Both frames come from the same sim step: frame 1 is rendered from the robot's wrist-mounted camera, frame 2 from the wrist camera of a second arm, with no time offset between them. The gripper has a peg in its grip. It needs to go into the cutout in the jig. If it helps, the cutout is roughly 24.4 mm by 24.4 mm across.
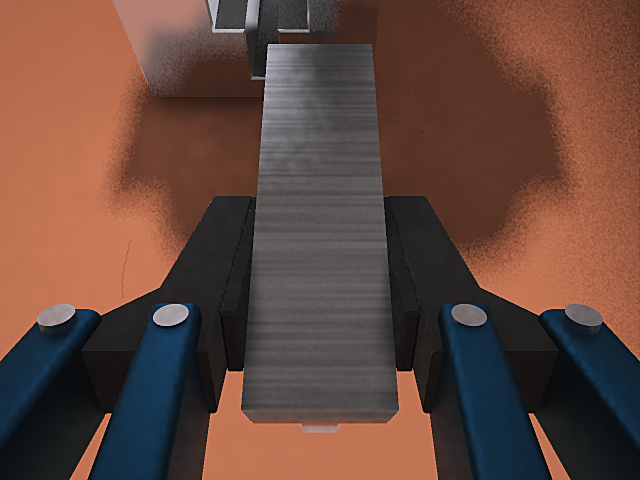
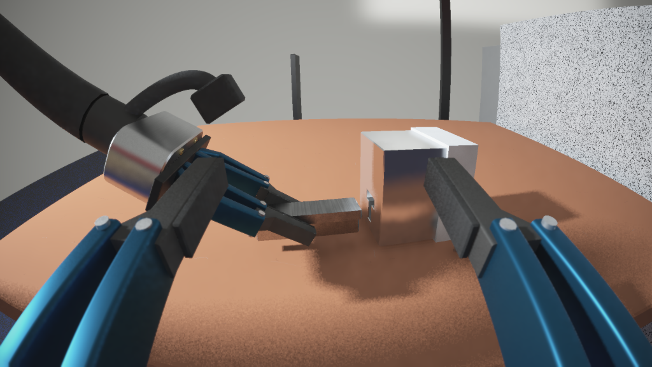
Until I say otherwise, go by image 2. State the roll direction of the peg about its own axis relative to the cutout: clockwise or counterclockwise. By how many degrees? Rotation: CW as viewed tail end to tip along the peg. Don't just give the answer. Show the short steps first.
Across its tip, its midline runs from (358, 228) to (358, 204)
Matched to the cutout, that would run from (358, 228) to (358, 204)
So it's rolled about 0°
So: 0 deg
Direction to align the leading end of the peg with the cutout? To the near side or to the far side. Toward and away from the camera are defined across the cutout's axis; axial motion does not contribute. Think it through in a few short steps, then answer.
Image 2: tip at (358, 216), cutout at (369, 207)
Image 1: tip at (320, 80), cutout at (262, 43)
Let g be the gap along the axis, d the offset away from image 2's camera, and s the offset downward in image 2
s ≈ 7.1 mm
In image 2 it looks 9.8 mm out along the axis: 0.97 g + 0.25 d = 9.8
In image 1 it looks 15.2 mm across the axis (right is positive): -0.79 d + 0.62 s = 15.2
Solving: g = 13.6 mm, d = -13.7 mm
So: far side
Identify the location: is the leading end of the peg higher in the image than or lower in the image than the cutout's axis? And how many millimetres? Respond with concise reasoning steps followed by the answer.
Tip at (358, 216), cutout at (369, 207)
Gap along the axis ≈ 13.8 mm
Pushed straight in, it lands at (374, 215)
Its miss has a component of 8.5 px toward the bottom of the picture
Scale that way ≈ 1.2 px/mm
Offset = 8.5 / 1.2 = 7.1 mm
So: 7.1 mm lower
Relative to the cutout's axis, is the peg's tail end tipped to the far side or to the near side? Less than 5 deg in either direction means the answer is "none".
none
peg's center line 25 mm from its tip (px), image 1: (320, 159)
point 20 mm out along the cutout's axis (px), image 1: (257, 98)
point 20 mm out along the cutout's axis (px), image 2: (346, 209)
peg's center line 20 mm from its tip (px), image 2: (333, 219)
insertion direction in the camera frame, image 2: [0.99, -0.07, 0.12]
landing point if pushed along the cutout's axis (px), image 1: (320, 42)
